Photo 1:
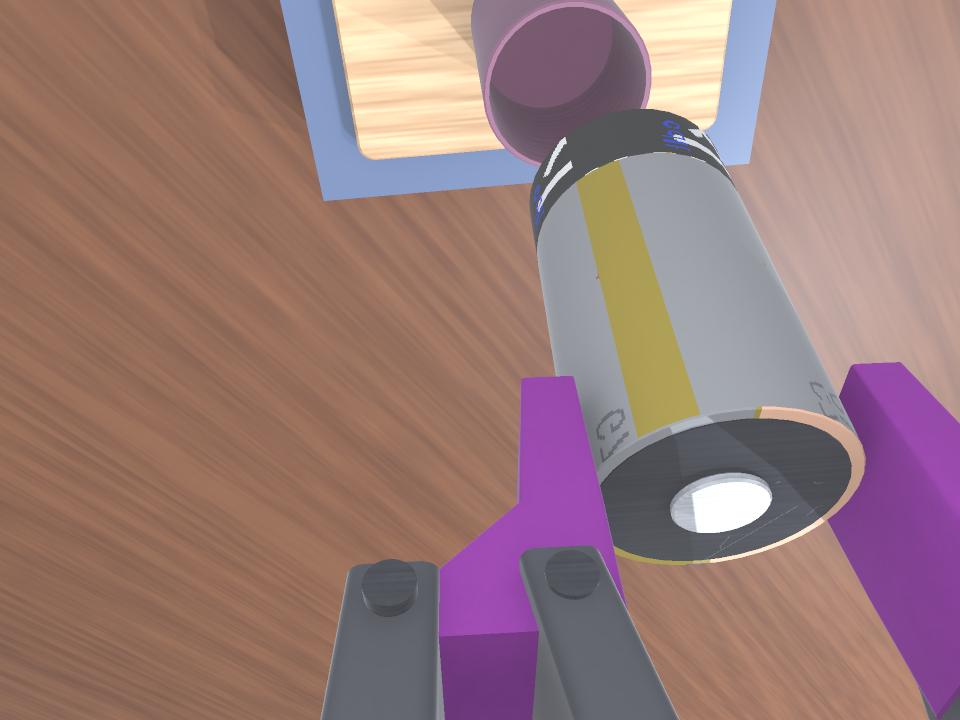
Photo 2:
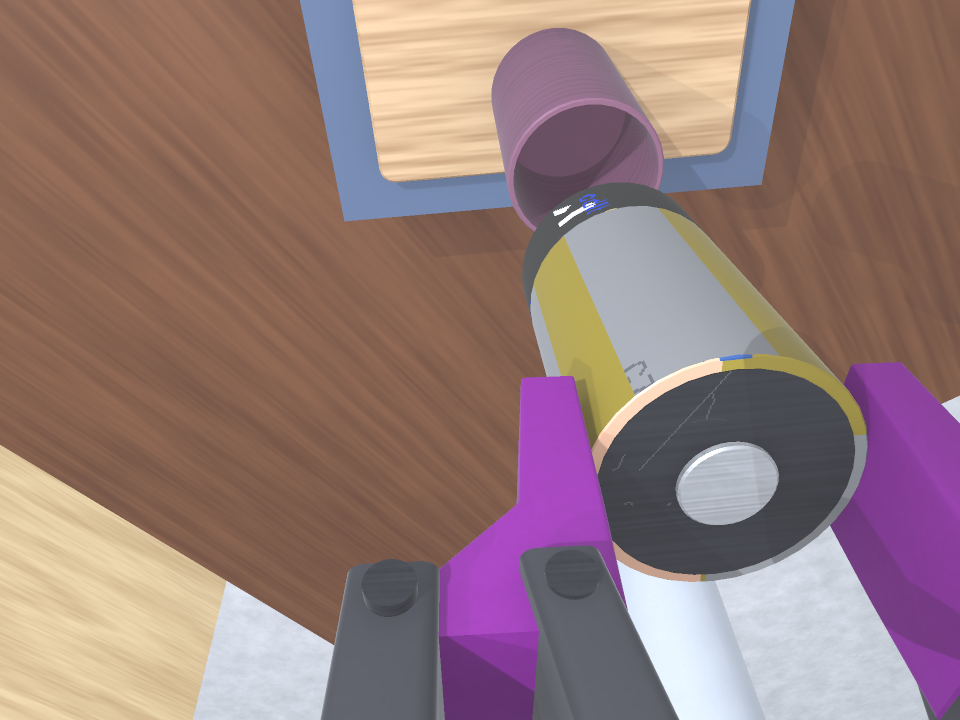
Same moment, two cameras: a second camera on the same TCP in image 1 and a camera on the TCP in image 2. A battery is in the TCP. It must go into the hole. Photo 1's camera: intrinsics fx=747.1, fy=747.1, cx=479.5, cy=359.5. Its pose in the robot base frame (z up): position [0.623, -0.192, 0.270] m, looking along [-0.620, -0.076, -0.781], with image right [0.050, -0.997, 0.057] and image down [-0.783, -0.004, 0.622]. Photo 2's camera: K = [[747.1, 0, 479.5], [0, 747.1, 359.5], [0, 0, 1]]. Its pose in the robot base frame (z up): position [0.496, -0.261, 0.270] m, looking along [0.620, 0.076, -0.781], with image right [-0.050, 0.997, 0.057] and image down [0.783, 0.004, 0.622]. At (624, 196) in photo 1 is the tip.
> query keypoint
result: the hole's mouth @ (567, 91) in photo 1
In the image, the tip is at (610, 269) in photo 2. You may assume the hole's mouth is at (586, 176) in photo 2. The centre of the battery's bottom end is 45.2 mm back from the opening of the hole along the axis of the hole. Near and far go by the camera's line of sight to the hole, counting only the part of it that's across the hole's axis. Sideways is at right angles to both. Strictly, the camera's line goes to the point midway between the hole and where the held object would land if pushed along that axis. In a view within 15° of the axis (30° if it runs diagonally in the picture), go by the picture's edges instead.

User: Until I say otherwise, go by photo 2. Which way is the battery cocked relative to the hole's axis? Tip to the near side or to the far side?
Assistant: Far side
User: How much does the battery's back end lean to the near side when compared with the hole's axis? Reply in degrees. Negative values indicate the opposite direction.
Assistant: 8
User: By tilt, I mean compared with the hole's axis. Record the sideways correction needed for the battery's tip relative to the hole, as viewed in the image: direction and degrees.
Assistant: Right, 4°
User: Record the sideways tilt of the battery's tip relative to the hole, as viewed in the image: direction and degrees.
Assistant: Left, 4°
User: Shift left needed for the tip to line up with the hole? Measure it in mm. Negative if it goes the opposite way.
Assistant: -2
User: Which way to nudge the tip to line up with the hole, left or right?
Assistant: Right
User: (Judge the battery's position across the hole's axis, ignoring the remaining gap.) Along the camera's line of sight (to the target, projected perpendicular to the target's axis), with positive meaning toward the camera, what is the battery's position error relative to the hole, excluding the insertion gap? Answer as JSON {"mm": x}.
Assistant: {"mm": 4}
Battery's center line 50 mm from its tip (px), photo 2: (694, 425)
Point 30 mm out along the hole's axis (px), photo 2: (610, 240)
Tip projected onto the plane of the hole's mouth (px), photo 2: (572, 166)
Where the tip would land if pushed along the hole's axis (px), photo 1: (581, 103)
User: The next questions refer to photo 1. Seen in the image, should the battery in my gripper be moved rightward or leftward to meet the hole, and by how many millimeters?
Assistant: Leftward, 2 mm
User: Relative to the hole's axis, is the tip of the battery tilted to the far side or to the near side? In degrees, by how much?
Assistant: Near side, 7 deg
